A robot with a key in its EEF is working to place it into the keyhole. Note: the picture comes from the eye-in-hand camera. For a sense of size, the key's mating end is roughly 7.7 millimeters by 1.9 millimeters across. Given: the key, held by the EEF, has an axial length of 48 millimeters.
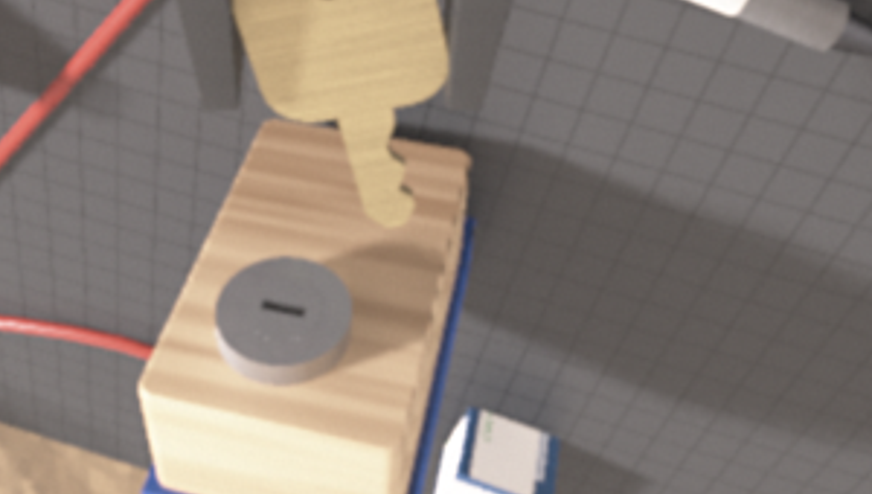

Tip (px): (396, 222)
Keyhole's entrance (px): (283, 308)
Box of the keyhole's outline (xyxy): [260, 299, 306, 317]
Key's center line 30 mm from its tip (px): (351, 59)
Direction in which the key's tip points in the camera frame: [0.23, 0.79, 0.57]
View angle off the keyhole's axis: 38 deg
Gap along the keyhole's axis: 32.2 mm
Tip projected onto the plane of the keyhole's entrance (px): (389, 351)
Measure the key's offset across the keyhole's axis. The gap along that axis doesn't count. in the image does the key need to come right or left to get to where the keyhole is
left
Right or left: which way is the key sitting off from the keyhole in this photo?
right
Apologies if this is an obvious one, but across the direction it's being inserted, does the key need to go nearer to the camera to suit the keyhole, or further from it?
further
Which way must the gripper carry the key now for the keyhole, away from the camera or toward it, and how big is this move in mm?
Away from the camera, 9.4 mm.
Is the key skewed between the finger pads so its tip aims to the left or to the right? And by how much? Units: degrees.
Right, 13 deg
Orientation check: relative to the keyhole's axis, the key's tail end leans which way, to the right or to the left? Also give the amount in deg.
Left, 13 deg
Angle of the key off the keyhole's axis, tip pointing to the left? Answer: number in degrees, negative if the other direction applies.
-13
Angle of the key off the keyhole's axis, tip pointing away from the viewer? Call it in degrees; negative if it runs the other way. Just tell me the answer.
-5
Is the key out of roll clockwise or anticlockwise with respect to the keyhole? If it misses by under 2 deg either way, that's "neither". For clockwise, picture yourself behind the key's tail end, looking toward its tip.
Anticlockwise
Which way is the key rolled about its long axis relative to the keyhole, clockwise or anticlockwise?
Anticlockwise
